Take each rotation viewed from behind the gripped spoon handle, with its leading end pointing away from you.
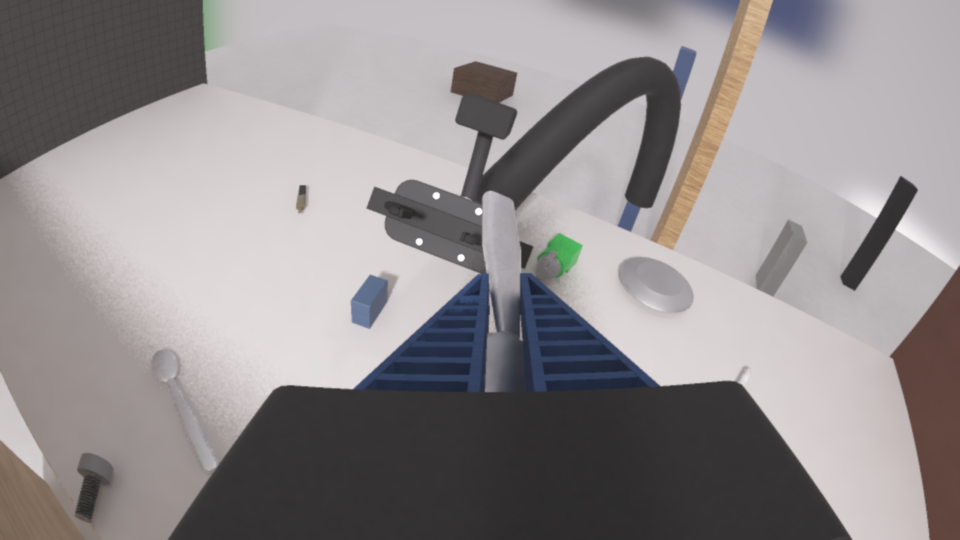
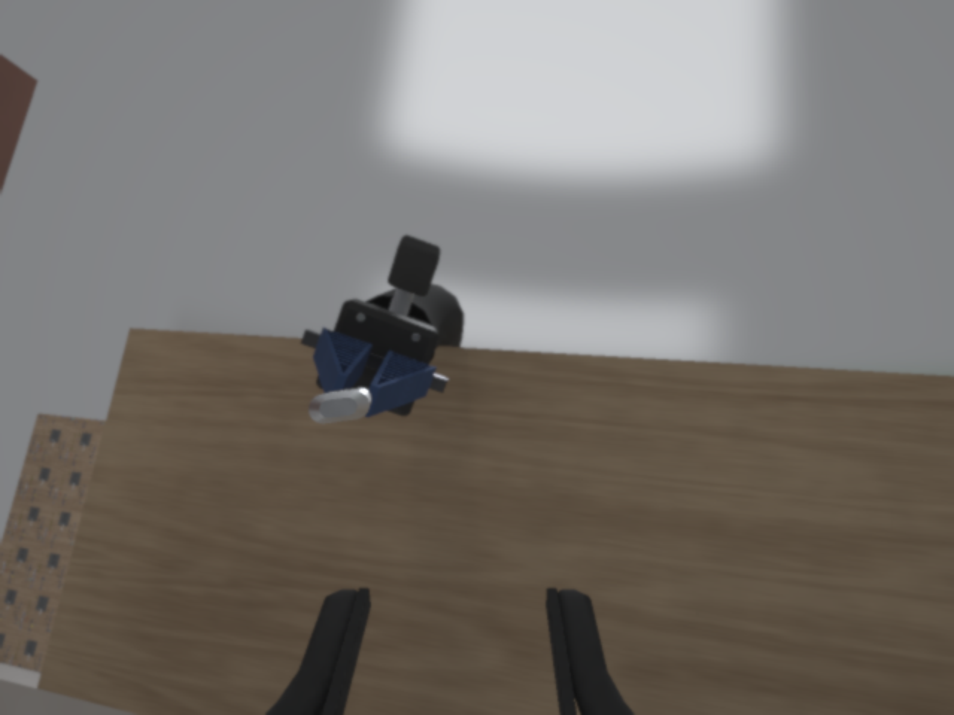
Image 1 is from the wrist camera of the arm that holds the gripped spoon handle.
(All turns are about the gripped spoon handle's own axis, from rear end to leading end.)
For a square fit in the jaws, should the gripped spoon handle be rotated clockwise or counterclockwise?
counterclockwise

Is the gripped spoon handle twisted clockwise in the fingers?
yes
